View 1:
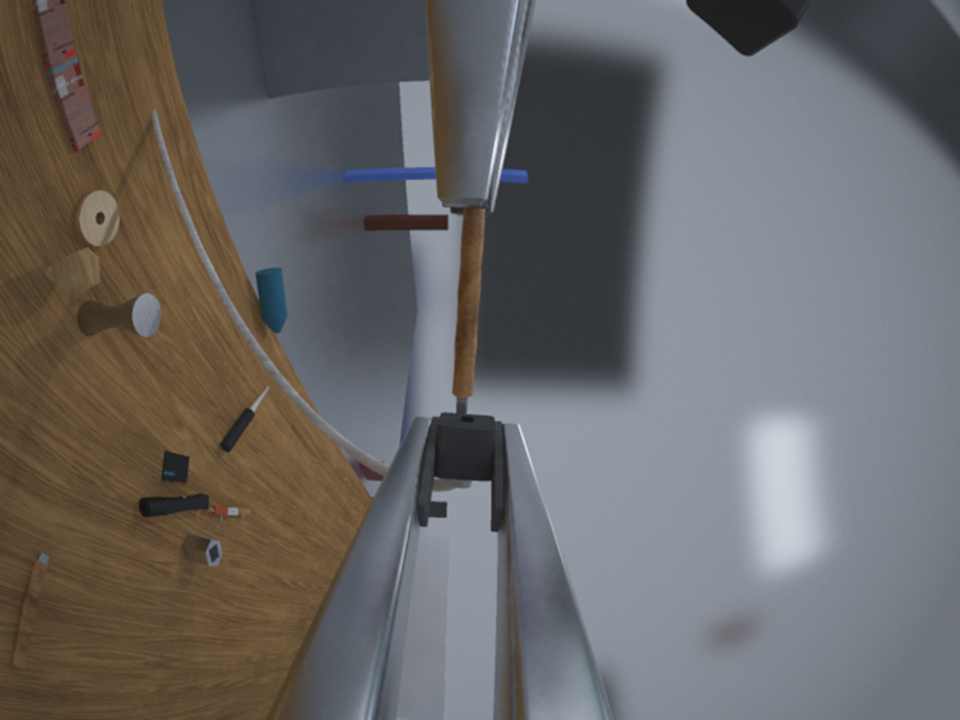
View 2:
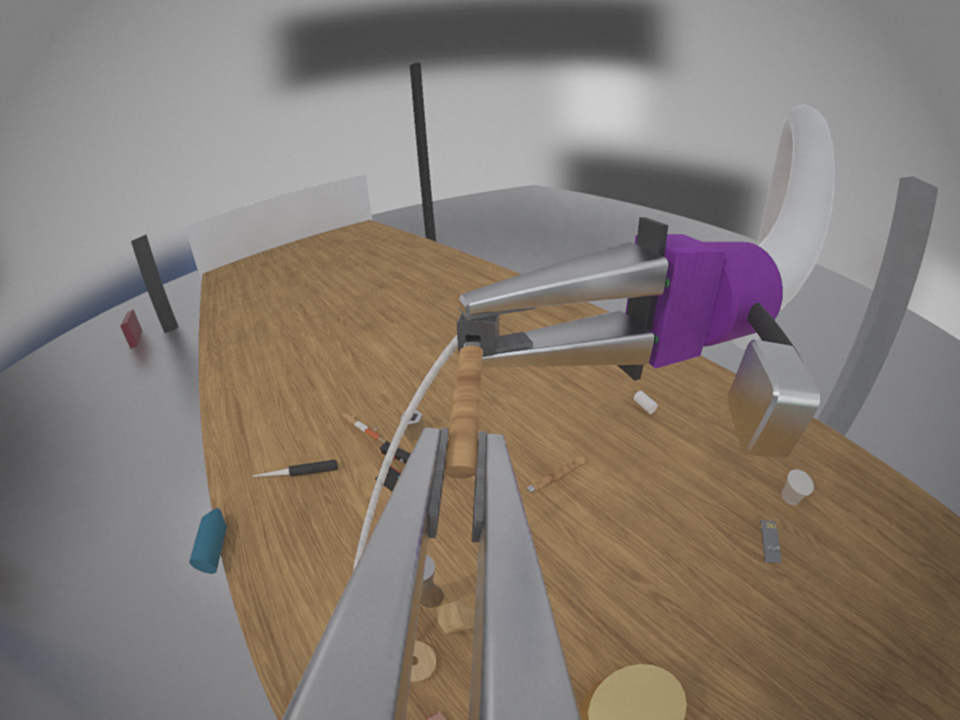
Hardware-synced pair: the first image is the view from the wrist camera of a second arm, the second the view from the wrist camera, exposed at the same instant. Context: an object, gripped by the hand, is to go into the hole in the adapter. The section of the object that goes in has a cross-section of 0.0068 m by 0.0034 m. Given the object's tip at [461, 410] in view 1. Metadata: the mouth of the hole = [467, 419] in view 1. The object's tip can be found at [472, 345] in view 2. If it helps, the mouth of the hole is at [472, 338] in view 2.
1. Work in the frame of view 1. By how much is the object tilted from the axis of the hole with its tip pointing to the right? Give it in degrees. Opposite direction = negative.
1

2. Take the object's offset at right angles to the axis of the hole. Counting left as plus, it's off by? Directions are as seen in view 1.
1.9 mm

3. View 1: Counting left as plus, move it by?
-1.9 mm

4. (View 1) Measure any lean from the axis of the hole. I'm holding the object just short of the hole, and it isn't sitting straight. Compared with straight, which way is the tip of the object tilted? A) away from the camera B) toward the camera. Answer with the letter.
A

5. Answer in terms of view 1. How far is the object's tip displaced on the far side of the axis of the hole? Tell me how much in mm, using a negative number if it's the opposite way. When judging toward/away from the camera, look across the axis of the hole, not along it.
-0.1

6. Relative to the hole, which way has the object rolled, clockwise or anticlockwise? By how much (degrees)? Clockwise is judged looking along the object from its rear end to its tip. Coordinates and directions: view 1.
2 deg anticlockwise

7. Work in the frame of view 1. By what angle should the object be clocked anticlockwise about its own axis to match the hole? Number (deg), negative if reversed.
-2

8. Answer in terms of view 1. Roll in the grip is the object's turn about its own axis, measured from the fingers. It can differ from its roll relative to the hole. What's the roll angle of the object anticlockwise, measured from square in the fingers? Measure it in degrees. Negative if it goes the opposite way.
8
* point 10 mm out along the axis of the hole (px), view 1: [469, 386]
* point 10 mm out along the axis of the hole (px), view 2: [468, 349]
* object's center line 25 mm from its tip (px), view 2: [469, 377]
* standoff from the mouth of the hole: 2.7 mm
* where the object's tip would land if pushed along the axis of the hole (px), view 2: [473, 342]
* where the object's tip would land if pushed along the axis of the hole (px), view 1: [460, 418]

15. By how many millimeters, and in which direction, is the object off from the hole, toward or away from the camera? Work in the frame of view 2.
1.8 mm away from the camera

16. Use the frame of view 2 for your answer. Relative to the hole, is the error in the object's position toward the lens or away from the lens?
Away from the lens
